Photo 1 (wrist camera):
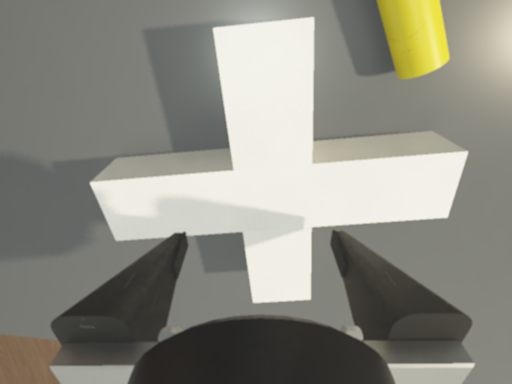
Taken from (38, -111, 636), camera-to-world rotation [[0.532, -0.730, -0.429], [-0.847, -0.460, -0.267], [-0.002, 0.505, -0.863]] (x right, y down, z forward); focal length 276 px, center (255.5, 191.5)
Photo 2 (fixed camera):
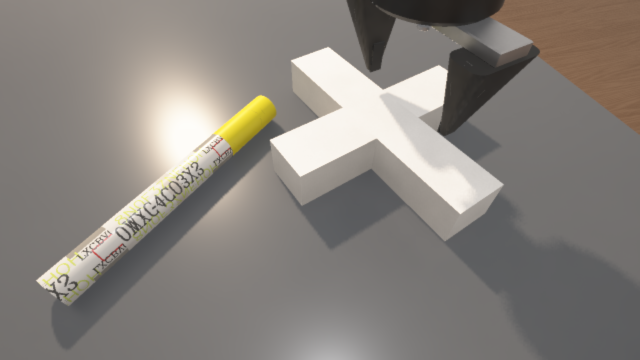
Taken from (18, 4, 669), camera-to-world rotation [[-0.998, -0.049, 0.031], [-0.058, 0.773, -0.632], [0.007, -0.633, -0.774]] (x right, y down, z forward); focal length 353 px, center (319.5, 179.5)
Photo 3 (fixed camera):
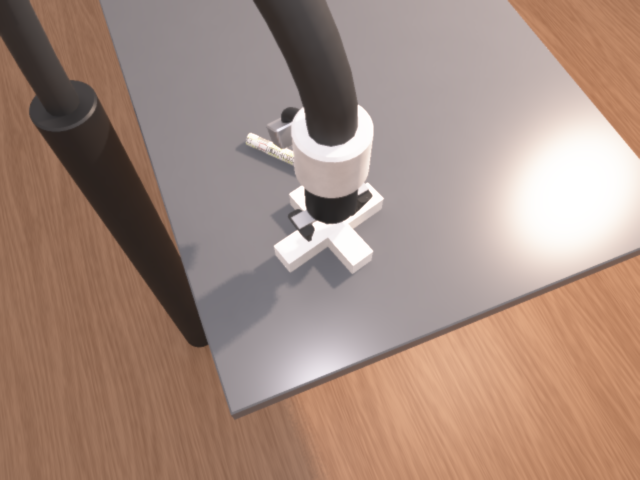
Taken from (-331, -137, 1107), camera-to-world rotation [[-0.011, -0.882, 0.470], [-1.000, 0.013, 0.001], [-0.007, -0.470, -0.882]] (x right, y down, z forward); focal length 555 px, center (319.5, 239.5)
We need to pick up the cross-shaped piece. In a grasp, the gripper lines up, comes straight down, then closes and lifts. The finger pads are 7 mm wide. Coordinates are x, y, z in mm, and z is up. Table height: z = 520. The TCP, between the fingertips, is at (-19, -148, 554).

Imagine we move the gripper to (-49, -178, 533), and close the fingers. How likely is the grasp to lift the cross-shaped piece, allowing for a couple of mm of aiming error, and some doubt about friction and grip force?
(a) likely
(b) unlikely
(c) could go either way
a

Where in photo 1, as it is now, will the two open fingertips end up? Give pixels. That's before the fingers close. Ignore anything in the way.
(223, 274) and (328, 273)

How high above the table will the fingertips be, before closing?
13 mm
